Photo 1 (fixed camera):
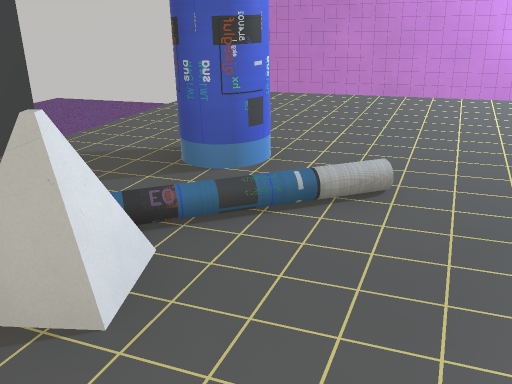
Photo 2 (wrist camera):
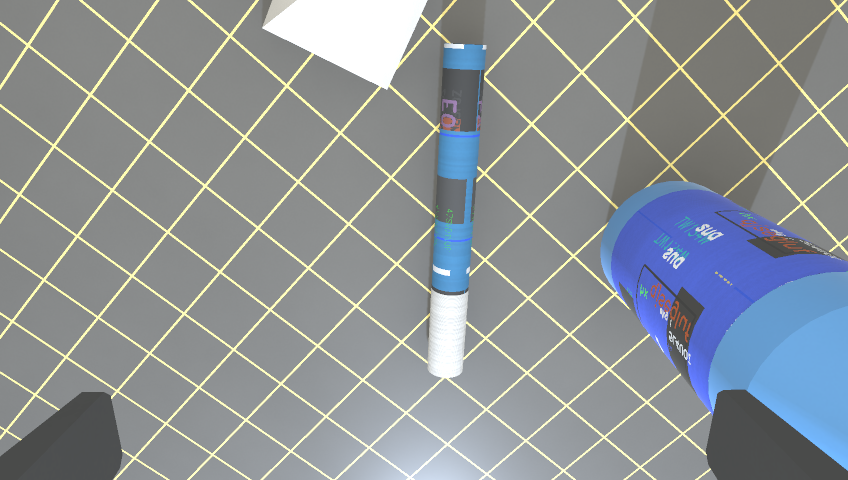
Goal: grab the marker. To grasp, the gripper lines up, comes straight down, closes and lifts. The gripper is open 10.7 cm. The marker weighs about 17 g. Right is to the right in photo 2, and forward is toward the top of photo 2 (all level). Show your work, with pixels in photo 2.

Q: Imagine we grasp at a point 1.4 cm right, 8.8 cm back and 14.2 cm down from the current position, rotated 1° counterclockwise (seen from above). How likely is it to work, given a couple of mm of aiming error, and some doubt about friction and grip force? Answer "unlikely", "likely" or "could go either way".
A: Open fingertips: (330, 389) and (562, 386)
Their height above the table: 0.8 cm
Way in: clear.
Between the pads: nothing. They close 0.3 cm to the side of it.
Answer: unlikely
